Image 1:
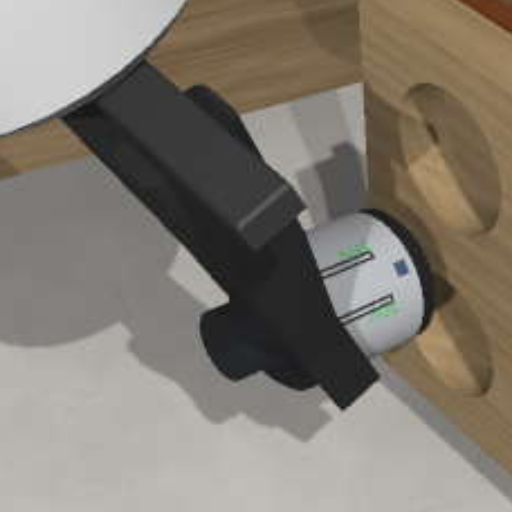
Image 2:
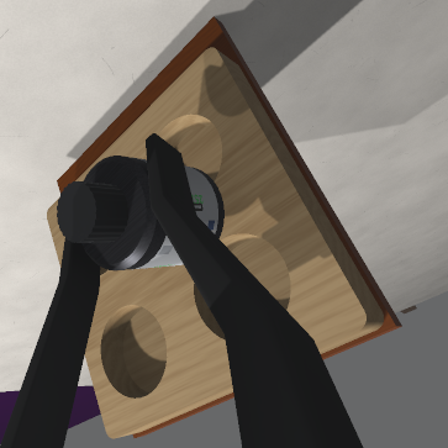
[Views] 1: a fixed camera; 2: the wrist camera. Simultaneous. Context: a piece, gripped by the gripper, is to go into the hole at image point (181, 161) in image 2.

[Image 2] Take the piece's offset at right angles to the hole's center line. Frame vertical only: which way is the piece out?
Toward the bottom
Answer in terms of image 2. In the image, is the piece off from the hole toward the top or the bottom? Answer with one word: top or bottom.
bottom
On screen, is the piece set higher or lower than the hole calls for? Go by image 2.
lower
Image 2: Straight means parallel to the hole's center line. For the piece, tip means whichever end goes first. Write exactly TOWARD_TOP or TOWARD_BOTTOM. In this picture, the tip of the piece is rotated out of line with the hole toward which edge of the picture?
TOWARD_TOP
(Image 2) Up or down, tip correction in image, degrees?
Down 7°
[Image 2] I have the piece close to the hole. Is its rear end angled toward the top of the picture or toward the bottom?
Bottom
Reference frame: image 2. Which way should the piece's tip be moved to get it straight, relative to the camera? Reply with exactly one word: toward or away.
toward
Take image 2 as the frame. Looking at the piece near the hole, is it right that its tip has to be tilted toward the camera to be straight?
Yes
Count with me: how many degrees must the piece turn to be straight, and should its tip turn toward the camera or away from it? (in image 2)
3 degrees, toward the camera.
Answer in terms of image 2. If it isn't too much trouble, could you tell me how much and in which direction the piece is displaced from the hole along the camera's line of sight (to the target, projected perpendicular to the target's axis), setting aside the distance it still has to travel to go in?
24 mm toward the camera
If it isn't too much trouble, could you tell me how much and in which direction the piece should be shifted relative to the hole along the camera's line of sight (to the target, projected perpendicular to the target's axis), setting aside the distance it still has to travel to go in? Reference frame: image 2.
24 mm away from the camera
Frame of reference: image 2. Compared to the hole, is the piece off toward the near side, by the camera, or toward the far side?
Toward the near side, 24 mm.
